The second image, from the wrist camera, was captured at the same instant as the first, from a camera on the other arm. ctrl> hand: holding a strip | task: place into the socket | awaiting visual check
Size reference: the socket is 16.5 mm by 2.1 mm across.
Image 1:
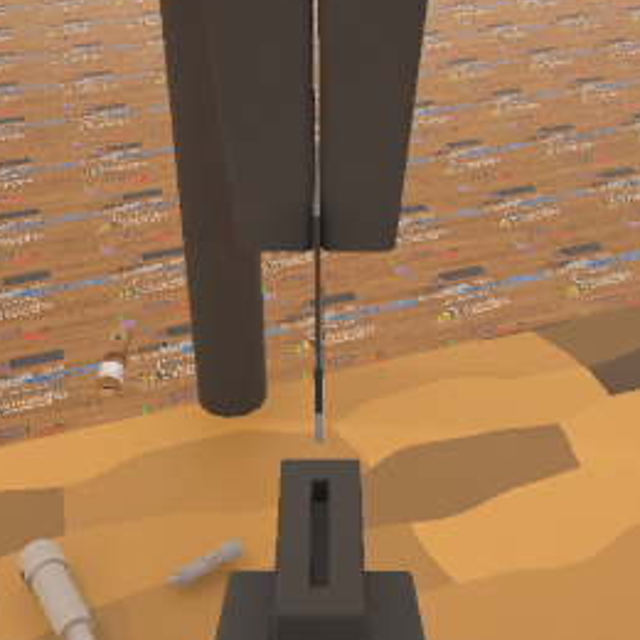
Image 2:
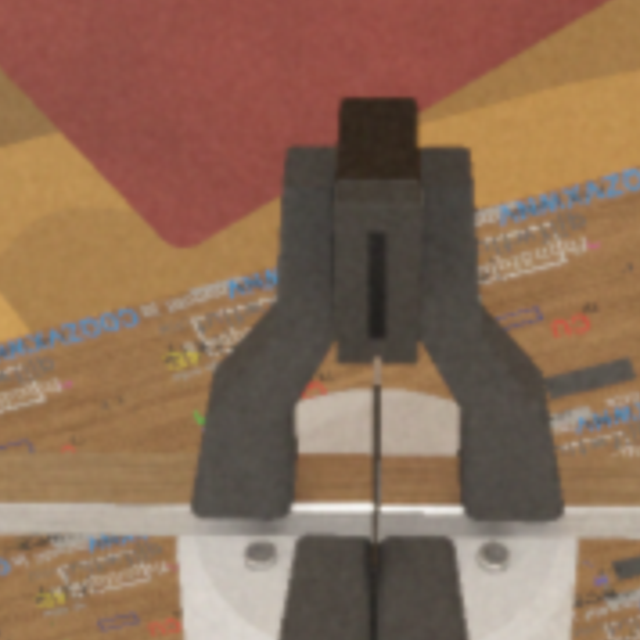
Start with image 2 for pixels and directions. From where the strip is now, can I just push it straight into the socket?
Yes. It's lined up and straight, so slide it straight in.
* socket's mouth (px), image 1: (319, 529)
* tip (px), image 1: (319, 395)
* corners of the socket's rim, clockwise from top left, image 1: (312, 479), (328, 479), (328, 584), (310, 584)
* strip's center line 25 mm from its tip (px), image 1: (317, 198)
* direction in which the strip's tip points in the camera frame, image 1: [0.00, 0.86, 0.51]
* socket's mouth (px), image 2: (377, 288)
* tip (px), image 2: (377, 412)
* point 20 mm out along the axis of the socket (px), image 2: (376, 403)
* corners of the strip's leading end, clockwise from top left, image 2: (373, 358), (381, 358), (380, 463), (373, 463)
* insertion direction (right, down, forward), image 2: [0.01, -0.46, 0.89]
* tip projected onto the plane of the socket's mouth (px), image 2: (377, 288)
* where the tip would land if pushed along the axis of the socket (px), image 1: (320, 528)
